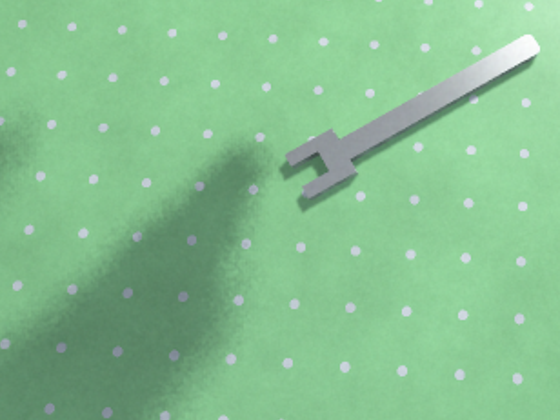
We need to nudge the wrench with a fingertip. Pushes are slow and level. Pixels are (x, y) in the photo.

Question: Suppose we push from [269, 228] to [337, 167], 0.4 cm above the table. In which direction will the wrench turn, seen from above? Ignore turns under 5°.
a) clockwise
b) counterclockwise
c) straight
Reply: c
